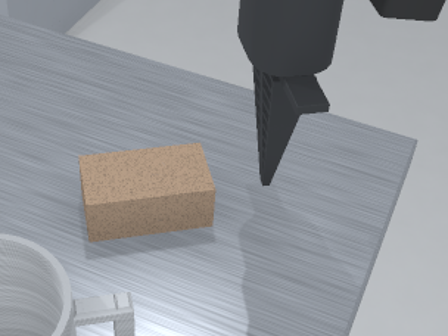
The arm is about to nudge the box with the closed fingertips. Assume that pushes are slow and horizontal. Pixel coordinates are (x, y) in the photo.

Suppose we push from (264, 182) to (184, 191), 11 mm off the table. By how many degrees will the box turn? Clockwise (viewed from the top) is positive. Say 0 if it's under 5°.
0
